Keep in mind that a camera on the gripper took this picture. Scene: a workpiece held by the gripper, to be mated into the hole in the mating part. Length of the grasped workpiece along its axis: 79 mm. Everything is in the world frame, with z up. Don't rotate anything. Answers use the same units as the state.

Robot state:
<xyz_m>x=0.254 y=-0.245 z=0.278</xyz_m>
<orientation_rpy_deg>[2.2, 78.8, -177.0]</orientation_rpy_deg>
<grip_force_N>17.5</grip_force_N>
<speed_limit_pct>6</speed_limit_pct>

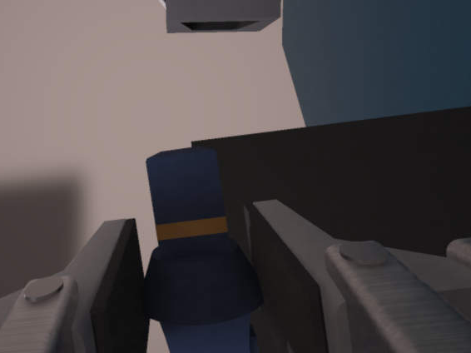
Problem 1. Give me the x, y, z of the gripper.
x=0.254 y=-0.245 z=0.278
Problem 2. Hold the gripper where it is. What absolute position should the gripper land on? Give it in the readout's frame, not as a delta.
x=0.254 y=-0.245 z=0.278
